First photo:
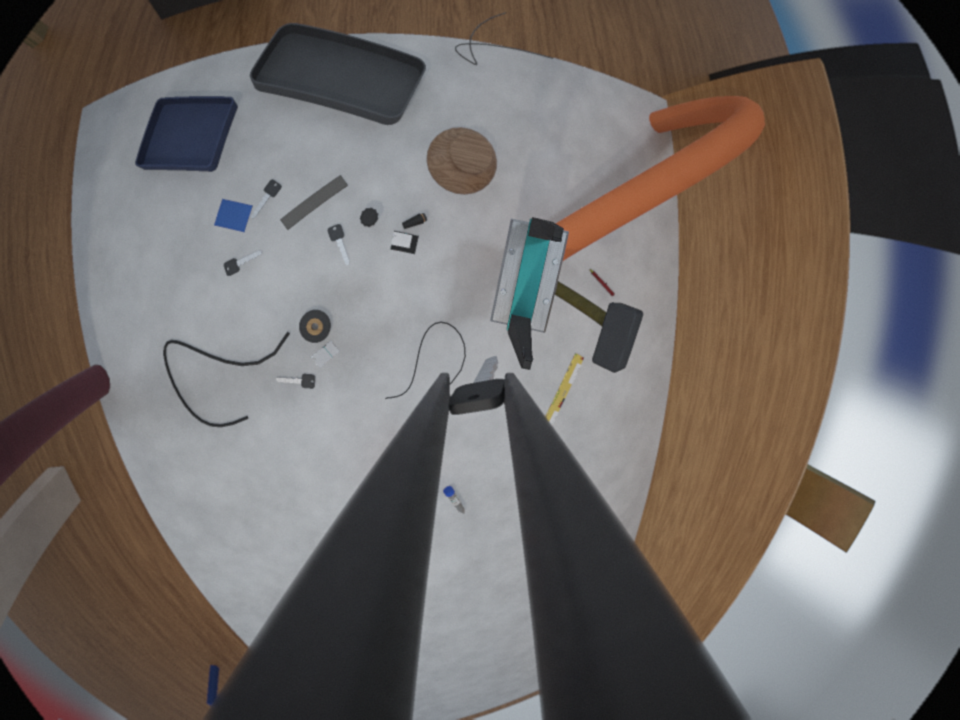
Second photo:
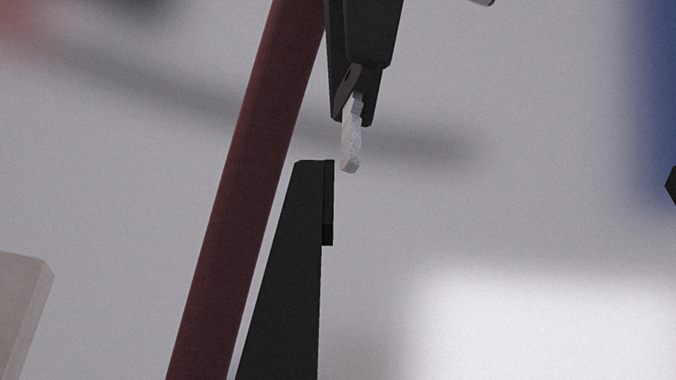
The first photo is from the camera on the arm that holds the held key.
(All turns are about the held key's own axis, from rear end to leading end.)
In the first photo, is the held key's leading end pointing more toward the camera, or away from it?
Away
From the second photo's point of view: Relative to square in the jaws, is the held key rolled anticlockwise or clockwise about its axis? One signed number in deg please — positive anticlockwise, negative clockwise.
-14
